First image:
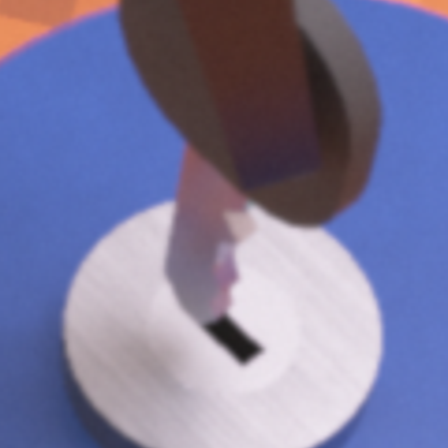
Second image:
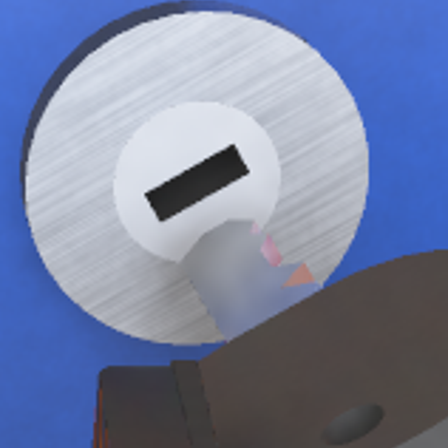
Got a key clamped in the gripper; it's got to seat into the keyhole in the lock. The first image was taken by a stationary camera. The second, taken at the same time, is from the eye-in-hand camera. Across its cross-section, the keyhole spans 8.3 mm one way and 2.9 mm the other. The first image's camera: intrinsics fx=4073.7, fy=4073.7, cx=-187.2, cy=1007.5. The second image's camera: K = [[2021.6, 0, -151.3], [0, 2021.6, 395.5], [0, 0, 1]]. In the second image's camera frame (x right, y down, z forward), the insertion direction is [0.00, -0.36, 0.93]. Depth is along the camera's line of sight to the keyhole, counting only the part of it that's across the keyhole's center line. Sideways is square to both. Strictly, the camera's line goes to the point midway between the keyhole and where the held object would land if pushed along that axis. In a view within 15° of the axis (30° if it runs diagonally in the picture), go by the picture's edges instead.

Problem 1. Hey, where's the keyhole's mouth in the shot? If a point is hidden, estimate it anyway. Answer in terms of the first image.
[223, 329]

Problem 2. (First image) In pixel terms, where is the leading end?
[198, 310]

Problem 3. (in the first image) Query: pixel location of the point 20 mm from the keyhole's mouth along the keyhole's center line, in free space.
[246, 199]

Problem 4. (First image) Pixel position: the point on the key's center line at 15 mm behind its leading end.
[217, 214]

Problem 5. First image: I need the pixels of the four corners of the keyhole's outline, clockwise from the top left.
[179, 308], [203, 290], [266, 350], [242, 369]

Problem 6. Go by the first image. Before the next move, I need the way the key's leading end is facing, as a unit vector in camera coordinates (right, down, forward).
[-0.02, 0.38, 0.93]

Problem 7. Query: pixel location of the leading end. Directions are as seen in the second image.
[222, 239]

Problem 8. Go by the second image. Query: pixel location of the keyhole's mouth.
[196, 183]

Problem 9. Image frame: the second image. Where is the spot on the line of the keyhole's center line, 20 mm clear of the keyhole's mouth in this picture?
[240, 255]

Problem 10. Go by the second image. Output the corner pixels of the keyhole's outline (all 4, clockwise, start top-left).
[143, 193], [233, 142], [250, 172], [160, 223]

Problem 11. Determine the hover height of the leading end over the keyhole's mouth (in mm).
5.8

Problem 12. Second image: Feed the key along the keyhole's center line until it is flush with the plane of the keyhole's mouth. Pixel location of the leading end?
[210, 218]

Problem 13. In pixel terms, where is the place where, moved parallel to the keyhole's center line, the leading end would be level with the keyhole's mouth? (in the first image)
[192, 346]

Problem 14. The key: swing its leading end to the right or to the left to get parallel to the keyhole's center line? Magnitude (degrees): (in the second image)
1° right

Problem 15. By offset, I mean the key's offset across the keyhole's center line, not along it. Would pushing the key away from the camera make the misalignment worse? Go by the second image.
Yes

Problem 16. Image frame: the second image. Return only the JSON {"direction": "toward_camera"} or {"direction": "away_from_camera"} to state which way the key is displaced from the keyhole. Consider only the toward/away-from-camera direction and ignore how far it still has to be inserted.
{"direction": "away_from_camera"}

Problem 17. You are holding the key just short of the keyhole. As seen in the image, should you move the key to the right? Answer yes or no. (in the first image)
Yes

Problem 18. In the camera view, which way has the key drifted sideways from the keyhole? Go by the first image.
To the left

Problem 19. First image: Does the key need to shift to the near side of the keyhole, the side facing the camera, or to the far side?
far

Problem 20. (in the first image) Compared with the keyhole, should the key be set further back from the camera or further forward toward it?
Further back
